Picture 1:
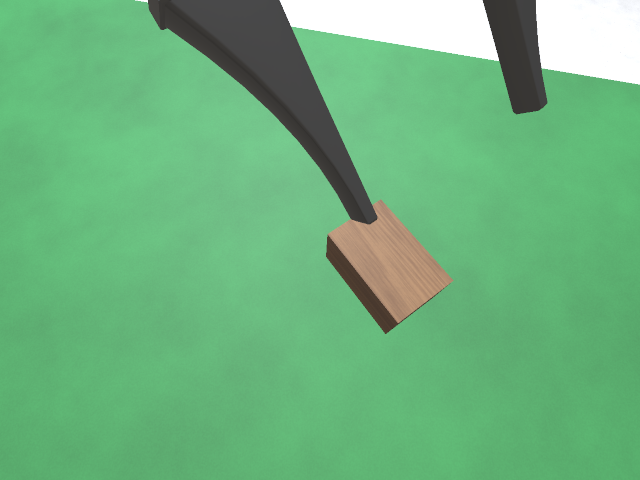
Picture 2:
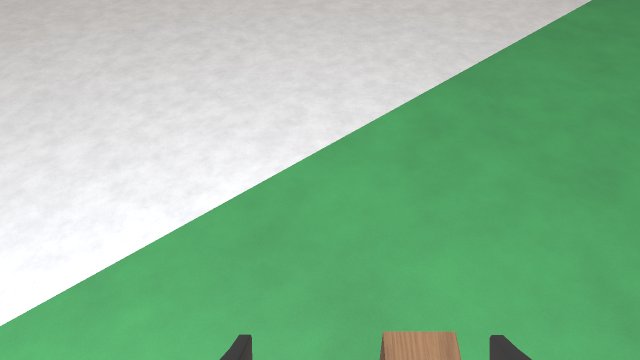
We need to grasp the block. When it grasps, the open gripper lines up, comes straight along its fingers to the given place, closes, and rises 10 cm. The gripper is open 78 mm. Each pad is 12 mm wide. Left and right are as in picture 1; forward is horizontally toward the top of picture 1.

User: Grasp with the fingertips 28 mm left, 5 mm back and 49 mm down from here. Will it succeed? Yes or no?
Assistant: Yes
